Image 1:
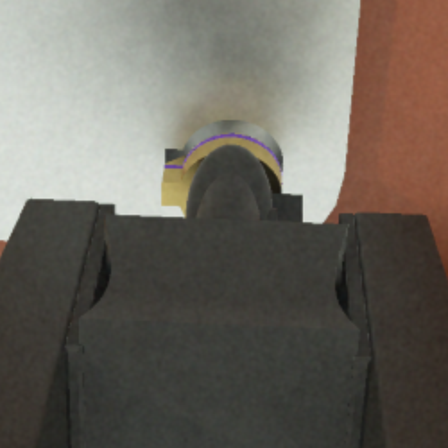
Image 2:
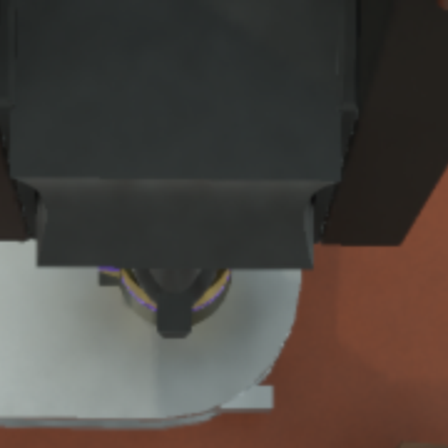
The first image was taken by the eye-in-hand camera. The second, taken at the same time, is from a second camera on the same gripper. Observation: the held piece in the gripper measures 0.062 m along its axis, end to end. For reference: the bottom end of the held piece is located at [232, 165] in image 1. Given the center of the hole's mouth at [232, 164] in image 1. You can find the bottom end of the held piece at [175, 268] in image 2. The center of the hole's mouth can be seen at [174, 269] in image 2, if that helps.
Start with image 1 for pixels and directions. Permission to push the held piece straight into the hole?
No. Swing the held piece's tail end 4 degrees away from the viewer, pivoting on its tip. Then slide it straight in.
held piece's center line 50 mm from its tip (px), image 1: [219, 371]
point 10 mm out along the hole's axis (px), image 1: [230, 200]
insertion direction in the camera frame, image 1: [0.01, -0.50, 0.87]
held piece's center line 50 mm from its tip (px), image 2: [176, 72]
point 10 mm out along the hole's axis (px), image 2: [174, 245]
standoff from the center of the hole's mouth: 0.5 mm
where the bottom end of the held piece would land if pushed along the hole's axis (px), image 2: [175, 269]
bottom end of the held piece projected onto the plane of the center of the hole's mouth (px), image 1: [232, 164]
